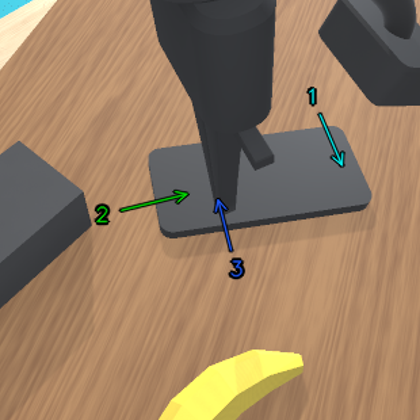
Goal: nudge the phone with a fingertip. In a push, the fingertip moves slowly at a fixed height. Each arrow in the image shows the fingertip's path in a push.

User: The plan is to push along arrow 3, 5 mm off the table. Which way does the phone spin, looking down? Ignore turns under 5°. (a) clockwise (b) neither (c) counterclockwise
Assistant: a

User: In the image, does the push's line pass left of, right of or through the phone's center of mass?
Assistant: Left of it

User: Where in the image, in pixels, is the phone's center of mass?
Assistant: (256, 178)

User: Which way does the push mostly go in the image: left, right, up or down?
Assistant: up
